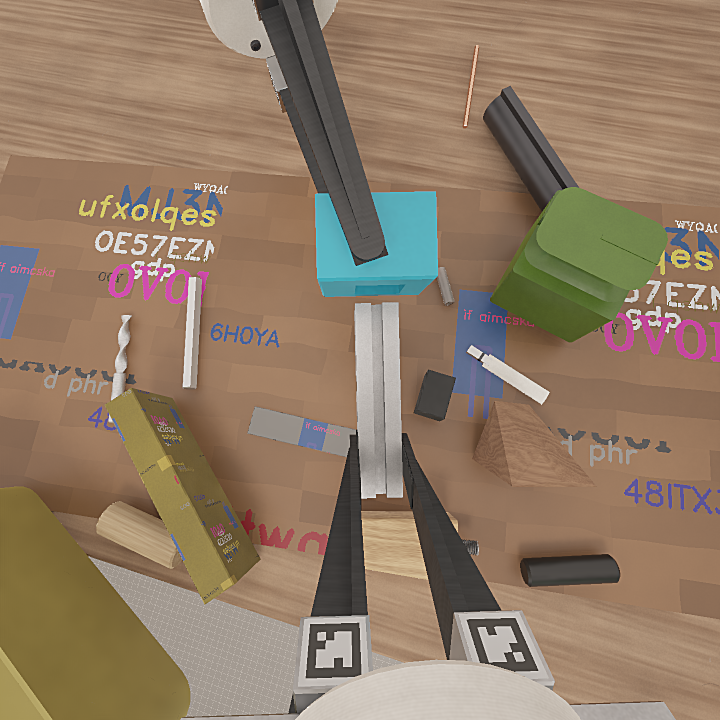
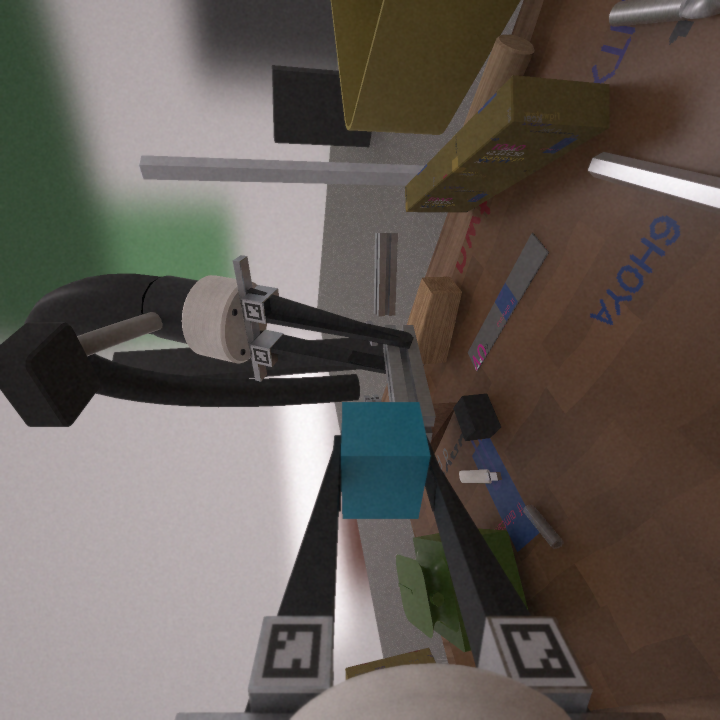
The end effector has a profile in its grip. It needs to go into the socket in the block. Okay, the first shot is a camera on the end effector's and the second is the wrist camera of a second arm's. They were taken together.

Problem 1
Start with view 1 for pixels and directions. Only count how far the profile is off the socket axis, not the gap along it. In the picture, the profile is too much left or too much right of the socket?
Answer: Too much left
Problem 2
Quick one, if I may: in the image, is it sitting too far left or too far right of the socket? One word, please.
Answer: left
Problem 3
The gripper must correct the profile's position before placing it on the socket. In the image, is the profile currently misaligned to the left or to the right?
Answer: To the left
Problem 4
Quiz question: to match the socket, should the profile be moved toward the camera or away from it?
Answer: Toward it
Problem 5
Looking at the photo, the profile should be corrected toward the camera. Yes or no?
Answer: Yes
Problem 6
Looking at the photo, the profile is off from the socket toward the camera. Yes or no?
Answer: No
